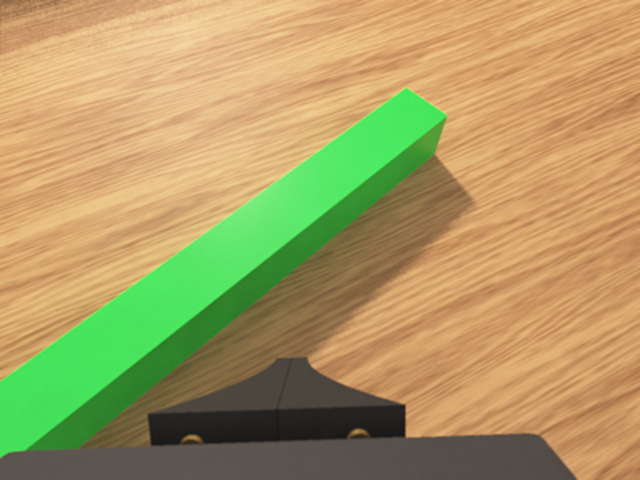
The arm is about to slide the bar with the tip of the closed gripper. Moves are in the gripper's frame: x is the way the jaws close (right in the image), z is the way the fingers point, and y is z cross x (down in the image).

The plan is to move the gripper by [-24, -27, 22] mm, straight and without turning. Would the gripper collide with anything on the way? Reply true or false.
true

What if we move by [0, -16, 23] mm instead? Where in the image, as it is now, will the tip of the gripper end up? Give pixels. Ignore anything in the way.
[294, 300]

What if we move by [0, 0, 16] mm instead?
[294, 346]

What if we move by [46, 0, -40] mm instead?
[469, 436]

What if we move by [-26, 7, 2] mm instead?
[218, 385]

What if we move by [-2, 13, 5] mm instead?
[289, 395]
